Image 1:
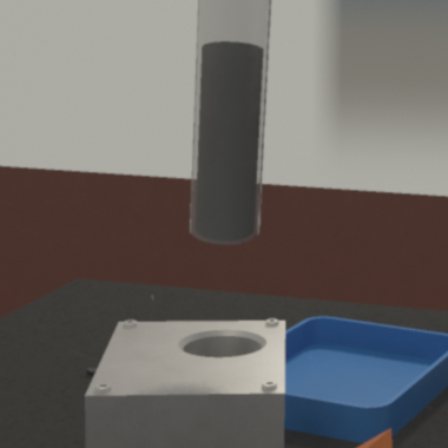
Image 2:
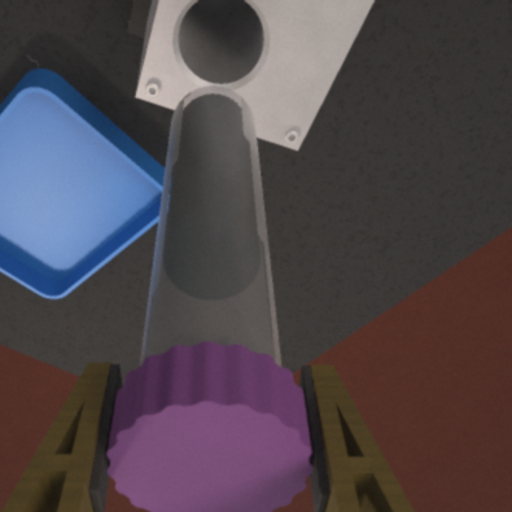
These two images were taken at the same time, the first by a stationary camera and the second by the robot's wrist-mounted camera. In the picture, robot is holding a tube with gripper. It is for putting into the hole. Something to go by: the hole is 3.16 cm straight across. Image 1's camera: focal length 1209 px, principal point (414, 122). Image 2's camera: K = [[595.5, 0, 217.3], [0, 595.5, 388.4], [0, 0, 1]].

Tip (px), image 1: (224, 233)
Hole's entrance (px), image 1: (222, 343)
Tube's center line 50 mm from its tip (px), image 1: (229, 114)
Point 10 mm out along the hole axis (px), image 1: (222, 319)
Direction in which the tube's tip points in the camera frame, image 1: [-0.08, 0.96, 0.27]
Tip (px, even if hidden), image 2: (213, 129)
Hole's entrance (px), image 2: (221, 44)
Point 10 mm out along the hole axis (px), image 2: (221, 57)
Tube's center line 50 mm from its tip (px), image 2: (212, 205)
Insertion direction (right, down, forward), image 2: [0.00, -0.82, 0.58]
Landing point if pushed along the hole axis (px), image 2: (214, 62)
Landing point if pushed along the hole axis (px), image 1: (224, 337)
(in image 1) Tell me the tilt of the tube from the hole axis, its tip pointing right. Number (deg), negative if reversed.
-2
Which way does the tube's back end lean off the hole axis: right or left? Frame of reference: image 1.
Right
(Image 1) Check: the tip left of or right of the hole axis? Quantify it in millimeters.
Right, 0.7 mm
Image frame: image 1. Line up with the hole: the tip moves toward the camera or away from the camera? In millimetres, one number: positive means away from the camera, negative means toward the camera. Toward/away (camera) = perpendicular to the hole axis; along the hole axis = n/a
-7.2
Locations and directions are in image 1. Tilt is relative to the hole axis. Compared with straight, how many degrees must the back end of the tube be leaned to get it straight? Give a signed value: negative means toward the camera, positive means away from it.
+8°
